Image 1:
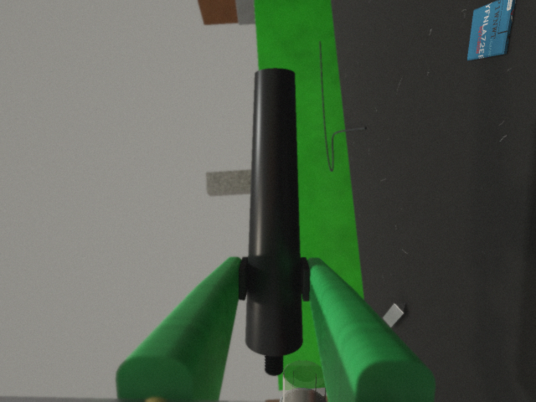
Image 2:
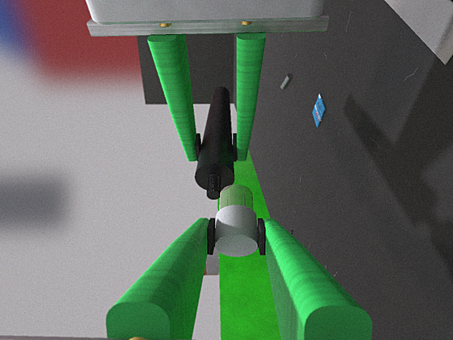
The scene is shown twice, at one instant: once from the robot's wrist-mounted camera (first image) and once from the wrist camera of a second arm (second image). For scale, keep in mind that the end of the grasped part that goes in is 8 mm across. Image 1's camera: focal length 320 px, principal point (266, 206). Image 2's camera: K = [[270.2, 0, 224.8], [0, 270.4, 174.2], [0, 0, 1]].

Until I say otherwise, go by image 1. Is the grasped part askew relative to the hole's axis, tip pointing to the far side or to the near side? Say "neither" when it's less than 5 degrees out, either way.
neither

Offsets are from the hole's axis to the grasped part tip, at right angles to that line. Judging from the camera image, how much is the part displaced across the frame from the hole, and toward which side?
13 mm toward the left

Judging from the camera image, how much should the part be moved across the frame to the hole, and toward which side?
13 mm toward the right

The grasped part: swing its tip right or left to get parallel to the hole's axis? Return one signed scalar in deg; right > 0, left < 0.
-0.3

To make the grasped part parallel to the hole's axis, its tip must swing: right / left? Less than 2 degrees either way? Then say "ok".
ok
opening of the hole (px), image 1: (304, 373)
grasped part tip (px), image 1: (273, 370)
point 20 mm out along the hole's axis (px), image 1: (305, 328)
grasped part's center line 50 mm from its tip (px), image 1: (274, 252)
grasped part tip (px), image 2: (213, 195)
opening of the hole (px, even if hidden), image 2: (236, 194)
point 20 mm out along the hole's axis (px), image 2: (236, 168)
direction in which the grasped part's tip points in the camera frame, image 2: [-0.02, 0.69, -0.72]
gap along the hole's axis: 0 mm
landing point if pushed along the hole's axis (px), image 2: (213, 196)
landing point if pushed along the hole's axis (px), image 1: (273, 370)

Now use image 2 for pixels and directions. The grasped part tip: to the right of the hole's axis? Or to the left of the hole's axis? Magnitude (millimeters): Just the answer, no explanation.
left, 13 mm

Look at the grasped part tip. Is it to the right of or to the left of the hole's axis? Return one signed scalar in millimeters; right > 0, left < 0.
-13

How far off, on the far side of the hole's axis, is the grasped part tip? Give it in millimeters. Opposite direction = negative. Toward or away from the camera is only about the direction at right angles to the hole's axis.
2
